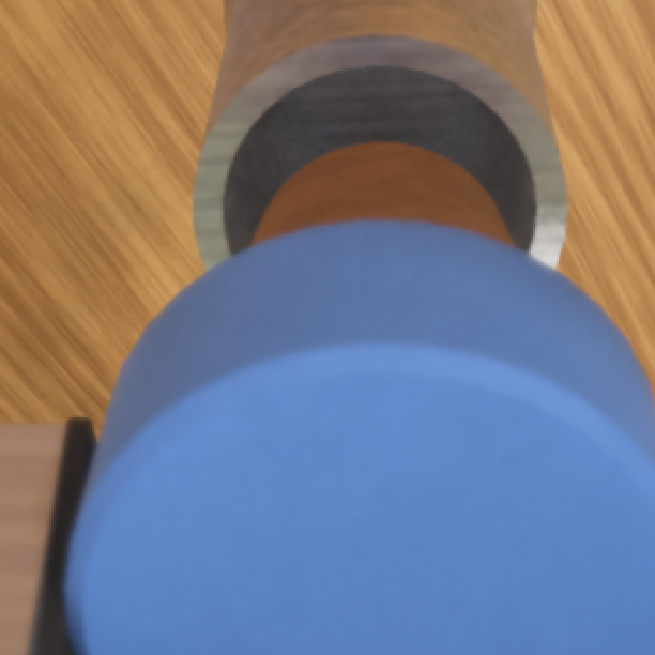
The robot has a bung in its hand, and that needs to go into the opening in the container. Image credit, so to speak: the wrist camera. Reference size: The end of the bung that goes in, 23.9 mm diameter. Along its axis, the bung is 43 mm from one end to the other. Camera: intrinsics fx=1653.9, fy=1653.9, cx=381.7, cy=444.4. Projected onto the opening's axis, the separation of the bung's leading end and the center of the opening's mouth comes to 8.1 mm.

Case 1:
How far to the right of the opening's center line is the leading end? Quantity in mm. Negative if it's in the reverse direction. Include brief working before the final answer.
Leading end at (382, 260), opening at (379, 216)
Gap along the axis ≈ 8.1 mm
Pushed straight in, it lands at (382, 213)
Its miss has a component of 2.4 px to the right
Scale that way ≈ 12.75 px/mm
Offset = 2.4 / 12.75 = 0.2 mm
Final answer: 0.2

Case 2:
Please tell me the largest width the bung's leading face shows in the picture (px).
252 px

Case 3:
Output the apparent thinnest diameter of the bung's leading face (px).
225 px

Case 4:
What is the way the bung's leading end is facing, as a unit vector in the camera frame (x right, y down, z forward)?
[0.00, -0.55, 0.84]
